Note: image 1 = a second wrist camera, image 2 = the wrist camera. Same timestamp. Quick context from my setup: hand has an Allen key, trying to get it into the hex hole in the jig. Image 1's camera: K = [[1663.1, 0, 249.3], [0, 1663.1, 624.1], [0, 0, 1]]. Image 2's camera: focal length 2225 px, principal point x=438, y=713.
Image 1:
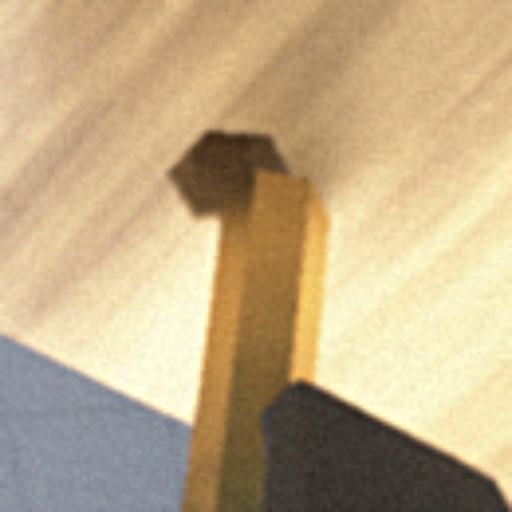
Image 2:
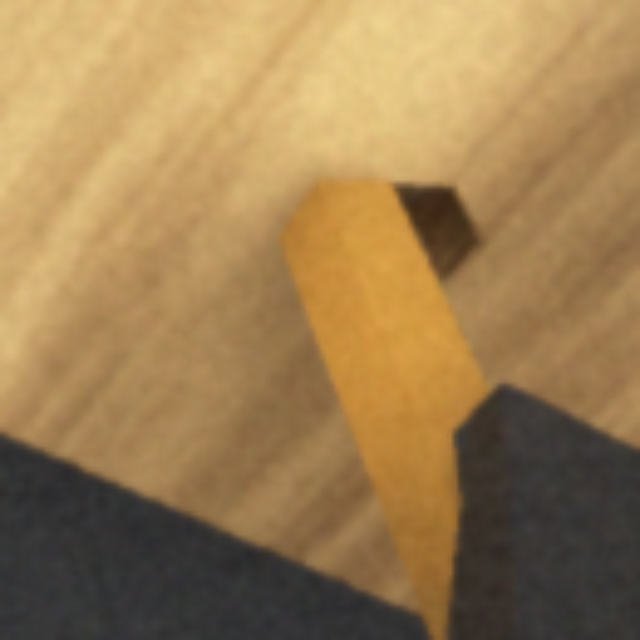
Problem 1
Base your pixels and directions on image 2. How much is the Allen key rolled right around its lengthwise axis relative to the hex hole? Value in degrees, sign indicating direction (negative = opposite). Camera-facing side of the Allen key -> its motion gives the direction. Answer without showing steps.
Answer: 0
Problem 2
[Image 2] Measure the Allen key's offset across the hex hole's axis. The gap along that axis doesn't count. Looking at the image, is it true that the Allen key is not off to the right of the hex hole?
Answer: Yes
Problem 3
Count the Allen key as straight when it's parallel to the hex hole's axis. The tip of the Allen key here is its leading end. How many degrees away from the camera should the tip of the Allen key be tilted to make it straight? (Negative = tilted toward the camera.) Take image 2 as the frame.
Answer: -6°
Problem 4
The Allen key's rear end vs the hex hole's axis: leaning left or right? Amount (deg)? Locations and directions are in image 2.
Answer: Right, 9 deg
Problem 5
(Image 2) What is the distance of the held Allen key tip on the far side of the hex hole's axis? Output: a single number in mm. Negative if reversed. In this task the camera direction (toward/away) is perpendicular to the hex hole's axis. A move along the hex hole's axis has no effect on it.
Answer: -2.1
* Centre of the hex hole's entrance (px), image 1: x=231, y=177
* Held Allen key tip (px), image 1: x=278, y=203
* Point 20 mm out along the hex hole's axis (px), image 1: x=243, y=382
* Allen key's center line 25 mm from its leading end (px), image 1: x=244, y=493
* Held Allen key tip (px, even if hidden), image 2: x=346, y=230
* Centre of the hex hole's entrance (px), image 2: x=404, y=243
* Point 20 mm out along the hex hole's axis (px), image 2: x=445, y=490
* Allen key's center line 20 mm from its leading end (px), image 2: x=434, y=437
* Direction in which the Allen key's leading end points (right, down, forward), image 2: [-0.25, -0.66, 0.71]
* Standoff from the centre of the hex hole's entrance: 0.8 mm
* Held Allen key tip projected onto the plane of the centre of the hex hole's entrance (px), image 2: x=345, y=222
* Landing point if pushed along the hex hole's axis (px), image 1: x=277, y=196
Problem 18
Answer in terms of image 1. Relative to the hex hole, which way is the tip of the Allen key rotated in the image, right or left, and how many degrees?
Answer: Right, 8 degrees
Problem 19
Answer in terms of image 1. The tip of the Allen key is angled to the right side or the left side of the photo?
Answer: It is angled to the right side.
